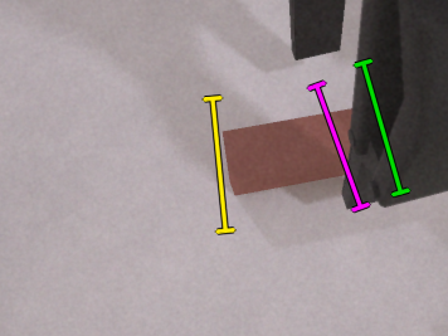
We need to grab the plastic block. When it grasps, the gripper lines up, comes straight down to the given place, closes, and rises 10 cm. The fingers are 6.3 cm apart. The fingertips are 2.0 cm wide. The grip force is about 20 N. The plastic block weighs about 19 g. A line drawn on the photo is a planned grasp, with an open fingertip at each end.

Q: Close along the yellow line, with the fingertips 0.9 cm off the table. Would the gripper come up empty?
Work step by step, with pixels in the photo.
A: Open fingertips: [212, 98] and [225, 230]
Way in: clear.
The fingers overlap it by 0.5 cm from their tips.
Width at the pads: 2.3 cm
Once gripped, the pads press on it head-on.
Weight: about 19 g
Center of mass: [302, 150], 3.0 cm horizontally from the middle of where it's gripped
The pads can hold that.
Answer: No.
